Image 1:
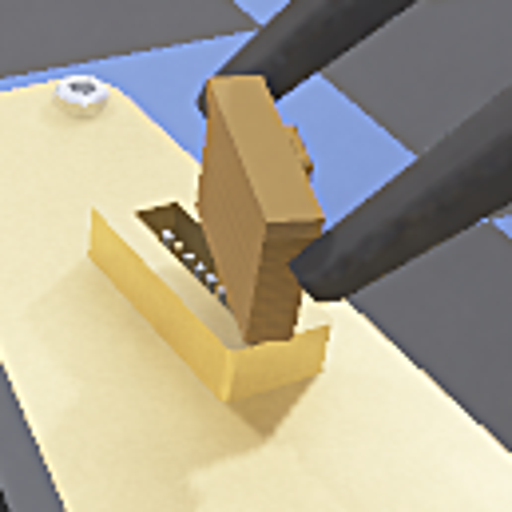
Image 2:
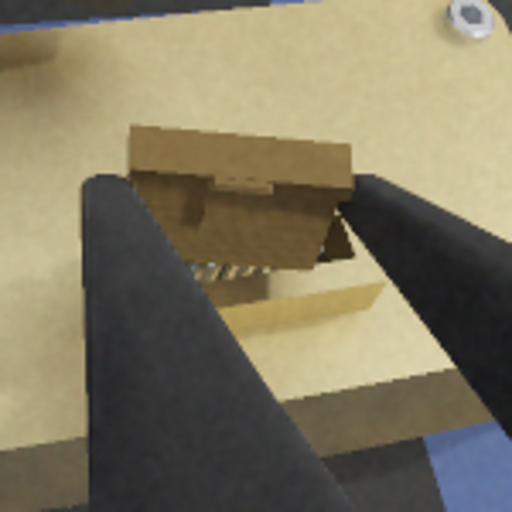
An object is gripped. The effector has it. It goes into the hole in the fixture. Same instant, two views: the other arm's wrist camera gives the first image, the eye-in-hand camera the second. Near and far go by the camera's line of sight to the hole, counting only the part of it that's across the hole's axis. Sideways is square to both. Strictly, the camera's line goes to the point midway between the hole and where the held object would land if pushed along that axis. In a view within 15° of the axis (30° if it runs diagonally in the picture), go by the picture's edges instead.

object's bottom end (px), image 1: [241, 273]
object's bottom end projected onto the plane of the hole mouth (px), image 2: [211, 256]
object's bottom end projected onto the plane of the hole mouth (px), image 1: [238, 291]

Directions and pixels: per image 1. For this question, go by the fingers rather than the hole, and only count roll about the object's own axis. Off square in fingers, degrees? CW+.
+6°
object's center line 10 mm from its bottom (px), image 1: [256, 189]
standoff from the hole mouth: 2.1 mm
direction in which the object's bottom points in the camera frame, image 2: [0.00, 0.58, 0.82]

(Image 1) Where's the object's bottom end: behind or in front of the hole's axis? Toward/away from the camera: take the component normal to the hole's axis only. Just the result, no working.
in front
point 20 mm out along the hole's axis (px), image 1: [233, 76]
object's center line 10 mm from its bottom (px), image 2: [233, 187]
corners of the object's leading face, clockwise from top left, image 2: [121, 218], [310, 234], [311, 273], [119, 257]
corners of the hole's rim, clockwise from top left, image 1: [131, 212], [176, 201], [289, 310], [241, 324]
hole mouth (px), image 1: [207, 259]
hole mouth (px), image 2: [261, 249]
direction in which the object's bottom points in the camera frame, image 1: [-0.02, 0.73, 0.68]
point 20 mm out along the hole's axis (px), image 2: [321, 136]

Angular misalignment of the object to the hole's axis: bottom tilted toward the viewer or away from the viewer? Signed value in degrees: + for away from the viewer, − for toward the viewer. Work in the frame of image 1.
6

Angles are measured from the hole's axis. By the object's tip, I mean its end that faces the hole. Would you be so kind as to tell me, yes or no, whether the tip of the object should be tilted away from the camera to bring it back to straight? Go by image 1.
No

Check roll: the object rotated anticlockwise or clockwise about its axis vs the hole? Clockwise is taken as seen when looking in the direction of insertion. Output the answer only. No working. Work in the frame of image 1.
clockwise

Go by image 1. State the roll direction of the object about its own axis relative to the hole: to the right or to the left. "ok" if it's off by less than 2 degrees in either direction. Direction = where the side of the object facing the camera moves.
left
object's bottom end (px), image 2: [216, 246]
